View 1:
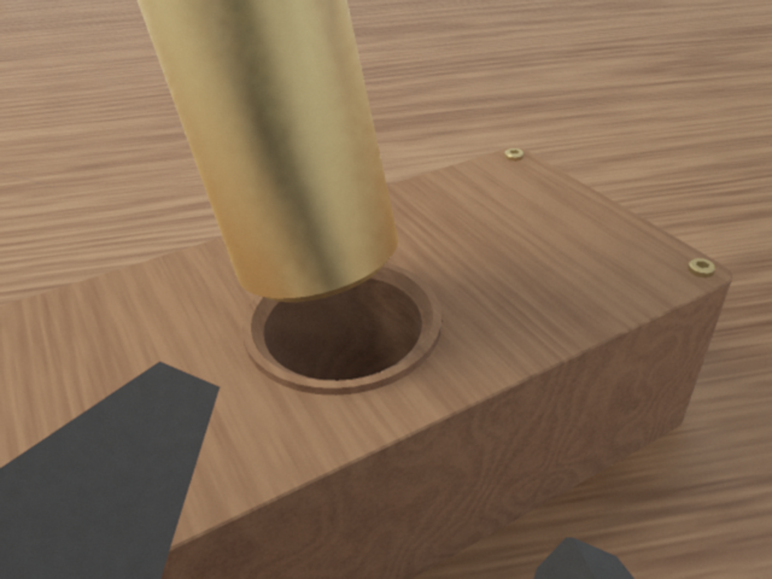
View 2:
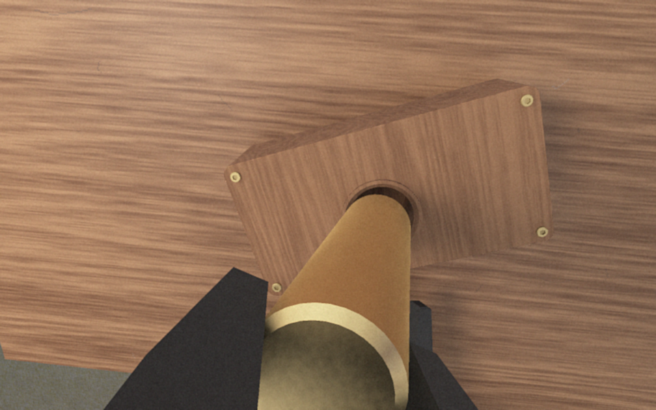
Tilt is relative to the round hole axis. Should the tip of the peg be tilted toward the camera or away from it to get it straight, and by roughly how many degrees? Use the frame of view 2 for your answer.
Toward the camera, 10.7°
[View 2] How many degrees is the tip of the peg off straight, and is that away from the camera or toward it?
10.7°, away from the camera
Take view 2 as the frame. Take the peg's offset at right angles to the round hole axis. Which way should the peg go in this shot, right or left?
It should go right.
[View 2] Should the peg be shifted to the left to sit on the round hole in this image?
No
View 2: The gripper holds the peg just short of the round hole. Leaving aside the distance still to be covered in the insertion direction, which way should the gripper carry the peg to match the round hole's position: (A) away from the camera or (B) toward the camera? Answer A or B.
A
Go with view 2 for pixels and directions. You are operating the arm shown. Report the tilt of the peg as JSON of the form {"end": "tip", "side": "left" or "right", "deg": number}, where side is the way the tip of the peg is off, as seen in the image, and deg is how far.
{"end": "tip", "side": "right", "deg": 5.8}
